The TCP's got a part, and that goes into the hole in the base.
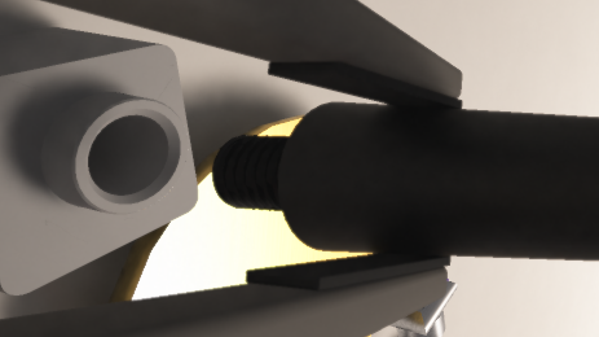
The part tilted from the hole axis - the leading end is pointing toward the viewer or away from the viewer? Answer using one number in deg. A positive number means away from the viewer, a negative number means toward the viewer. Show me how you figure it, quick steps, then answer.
If it were straight, the part would be seen about 48° from end-on
It's seen about 43° from end-on
Its back end leans 48 - 43 = 5° toward the viewer, so its leading end points away from the viewer
Answer: 5
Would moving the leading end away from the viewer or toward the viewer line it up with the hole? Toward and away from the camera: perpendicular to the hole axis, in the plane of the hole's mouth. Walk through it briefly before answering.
Leading end at (243, 171), hole at (136, 156)
Gap along the axis ≈ 23.7 mm
Pushed straight in, it lands at (152, 152)
Its miss has a component of 13.3 px away from the viewer
Scale that way ≈ 4.25 px/mm
Offset = 13.3 / 4.25 = 3.1 mm
Answer: Toward
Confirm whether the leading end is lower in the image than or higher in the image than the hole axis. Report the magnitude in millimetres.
Higher, 1.5 mm
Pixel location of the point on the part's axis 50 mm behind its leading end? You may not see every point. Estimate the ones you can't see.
(453, 181)
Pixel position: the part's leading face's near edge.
(213, 165)
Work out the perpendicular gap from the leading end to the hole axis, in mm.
3.5 mm
